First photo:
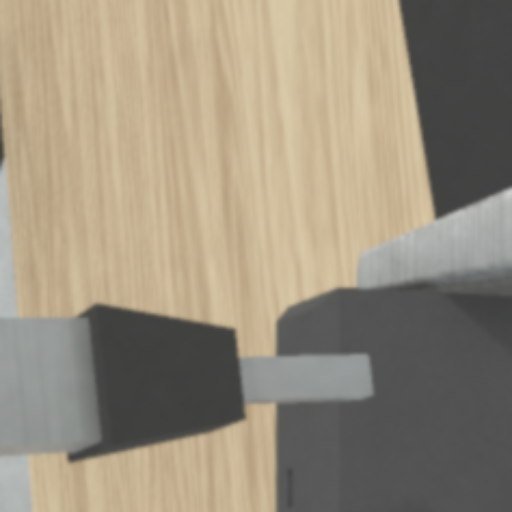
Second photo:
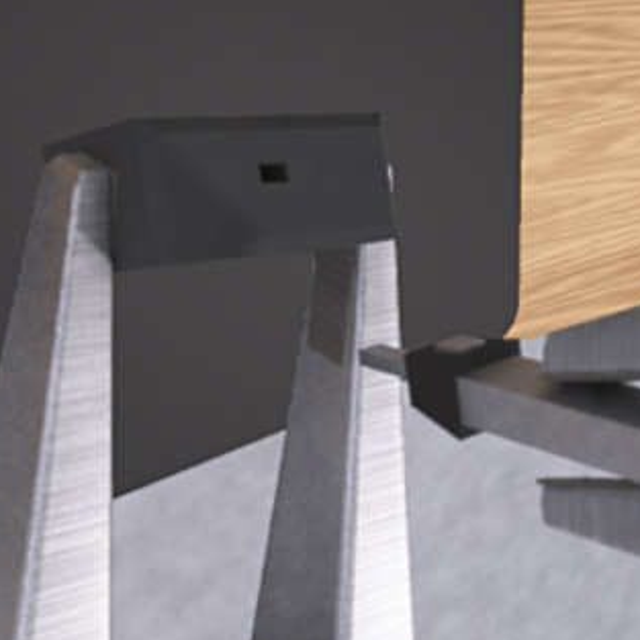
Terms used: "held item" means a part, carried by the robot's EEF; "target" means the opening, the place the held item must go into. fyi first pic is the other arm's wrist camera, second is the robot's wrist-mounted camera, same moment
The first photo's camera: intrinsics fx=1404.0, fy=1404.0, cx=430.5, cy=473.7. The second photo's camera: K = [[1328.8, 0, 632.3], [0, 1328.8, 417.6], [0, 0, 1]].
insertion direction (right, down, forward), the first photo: [0.92, 0.00, 0.38]
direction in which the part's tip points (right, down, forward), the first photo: [0.83, -0.06, 0.55]
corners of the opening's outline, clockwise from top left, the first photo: (285, 470), (292, 470), (292, 508), (285, 507)
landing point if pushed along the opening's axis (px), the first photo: (370, 377)
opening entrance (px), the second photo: (273, 172)
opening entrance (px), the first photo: (289, 489)

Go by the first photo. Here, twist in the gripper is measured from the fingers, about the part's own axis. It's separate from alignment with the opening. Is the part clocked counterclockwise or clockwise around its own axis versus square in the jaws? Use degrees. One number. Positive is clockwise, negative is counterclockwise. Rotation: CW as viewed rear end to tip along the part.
-18

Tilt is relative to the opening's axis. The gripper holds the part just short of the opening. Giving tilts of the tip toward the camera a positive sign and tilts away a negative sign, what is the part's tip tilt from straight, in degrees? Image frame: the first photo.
-11°

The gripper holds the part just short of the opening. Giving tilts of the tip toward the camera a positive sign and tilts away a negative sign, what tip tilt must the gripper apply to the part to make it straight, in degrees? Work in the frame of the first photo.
+11°

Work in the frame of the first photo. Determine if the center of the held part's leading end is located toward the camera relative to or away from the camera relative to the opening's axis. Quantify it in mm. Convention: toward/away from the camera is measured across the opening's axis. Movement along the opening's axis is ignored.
toward, 26.1 mm
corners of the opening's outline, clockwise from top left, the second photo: (259, 163), (285, 162), (288, 181), (262, 183)
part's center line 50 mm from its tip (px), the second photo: (613, 425)

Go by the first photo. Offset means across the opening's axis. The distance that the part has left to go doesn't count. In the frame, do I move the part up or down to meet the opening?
down

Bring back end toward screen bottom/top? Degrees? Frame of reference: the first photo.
Toward screen top, 3°

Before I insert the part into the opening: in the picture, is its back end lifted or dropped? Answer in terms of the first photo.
Dropped
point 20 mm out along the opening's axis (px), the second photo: (363, 153)
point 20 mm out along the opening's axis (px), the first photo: (106, 490)
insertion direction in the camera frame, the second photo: [-0.74, 0.00, 0.67]
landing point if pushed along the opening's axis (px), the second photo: (367, 354)

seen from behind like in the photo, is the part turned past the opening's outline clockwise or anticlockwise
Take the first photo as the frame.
anticlockwise

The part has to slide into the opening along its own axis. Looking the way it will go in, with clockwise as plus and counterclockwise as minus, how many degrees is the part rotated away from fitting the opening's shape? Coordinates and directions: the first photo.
-7°
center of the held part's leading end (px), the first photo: (365, 377)
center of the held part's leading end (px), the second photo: (369, 354)
